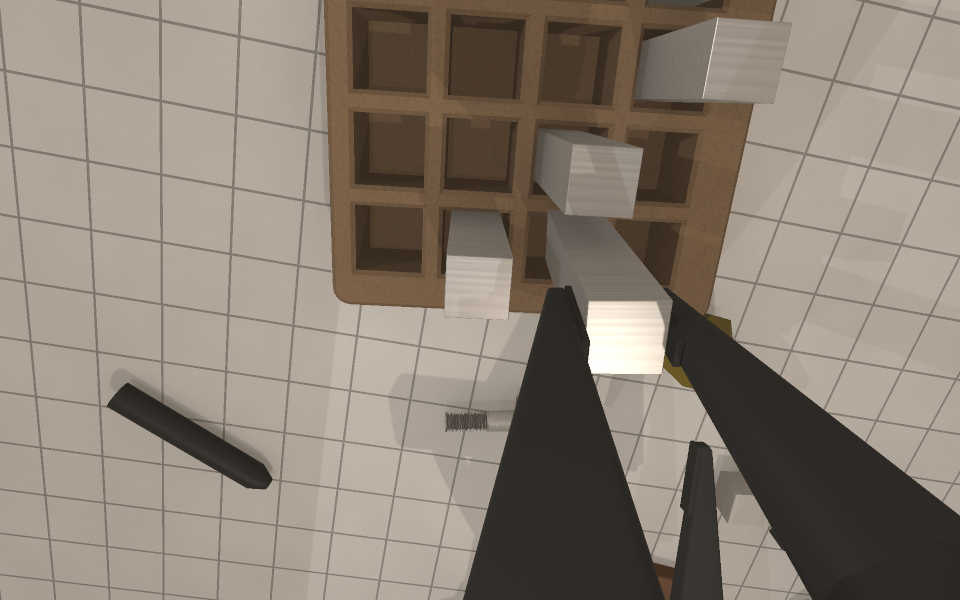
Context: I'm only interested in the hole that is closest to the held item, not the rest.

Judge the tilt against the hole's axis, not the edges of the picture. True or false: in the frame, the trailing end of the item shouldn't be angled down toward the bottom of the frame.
True
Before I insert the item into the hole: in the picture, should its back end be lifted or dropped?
Lifted
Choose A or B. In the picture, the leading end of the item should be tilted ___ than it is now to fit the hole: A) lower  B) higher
A
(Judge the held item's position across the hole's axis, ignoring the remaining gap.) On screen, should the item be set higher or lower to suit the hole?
lower
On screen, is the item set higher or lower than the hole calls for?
higher
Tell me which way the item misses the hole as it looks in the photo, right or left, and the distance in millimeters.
Right, 3.8 millimeters
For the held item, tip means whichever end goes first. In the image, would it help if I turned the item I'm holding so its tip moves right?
No
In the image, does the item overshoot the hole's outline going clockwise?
No.
